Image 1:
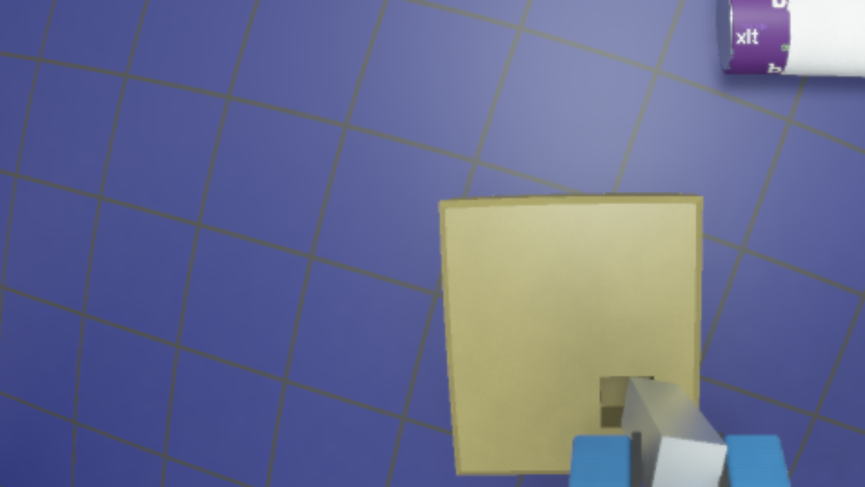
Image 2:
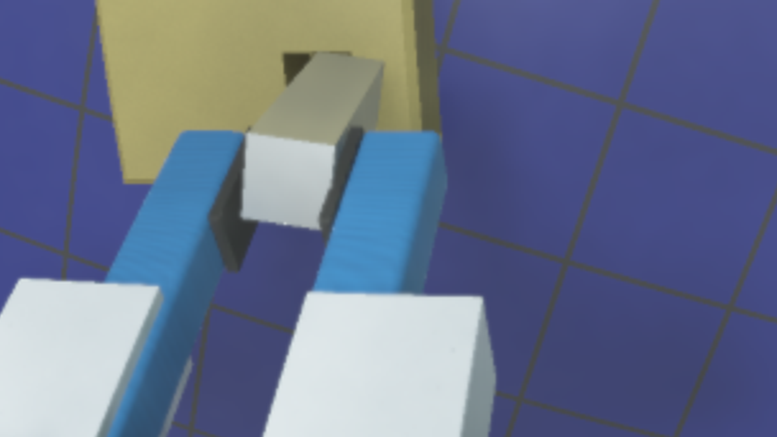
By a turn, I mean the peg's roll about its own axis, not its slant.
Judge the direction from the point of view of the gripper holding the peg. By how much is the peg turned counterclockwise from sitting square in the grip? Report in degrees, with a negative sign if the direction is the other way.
-10
